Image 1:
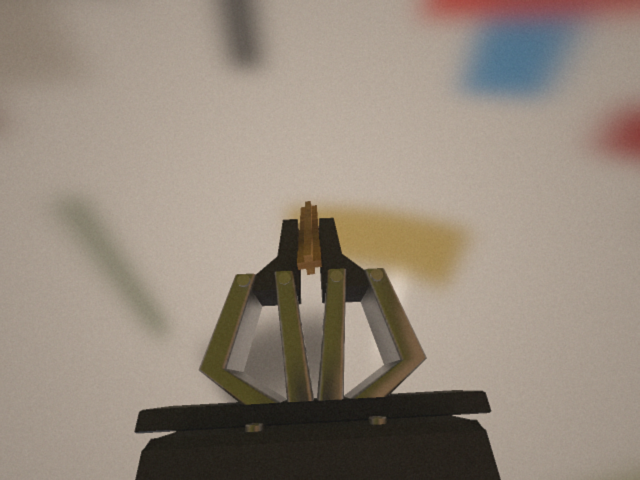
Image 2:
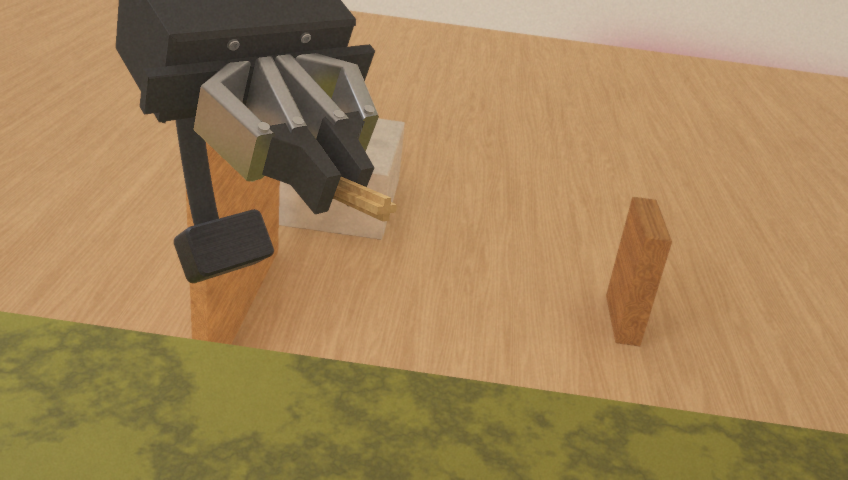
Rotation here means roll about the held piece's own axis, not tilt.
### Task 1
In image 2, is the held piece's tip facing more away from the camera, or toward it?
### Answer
toward
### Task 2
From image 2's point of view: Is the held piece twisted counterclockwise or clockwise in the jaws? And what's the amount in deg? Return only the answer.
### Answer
7.1° clockwise
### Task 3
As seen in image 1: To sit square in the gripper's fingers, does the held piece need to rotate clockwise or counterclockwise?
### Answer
clockwise
